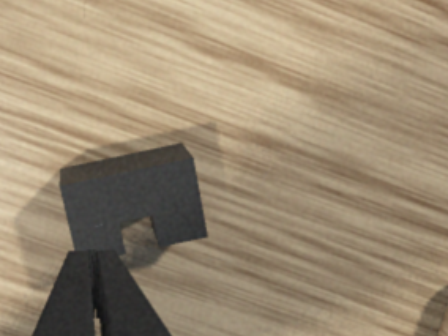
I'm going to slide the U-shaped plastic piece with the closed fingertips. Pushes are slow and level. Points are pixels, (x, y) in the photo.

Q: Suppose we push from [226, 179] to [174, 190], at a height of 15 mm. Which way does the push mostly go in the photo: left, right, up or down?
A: left

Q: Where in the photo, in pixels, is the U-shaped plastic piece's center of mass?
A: [130, 198]

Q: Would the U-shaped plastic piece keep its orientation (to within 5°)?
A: Yes.
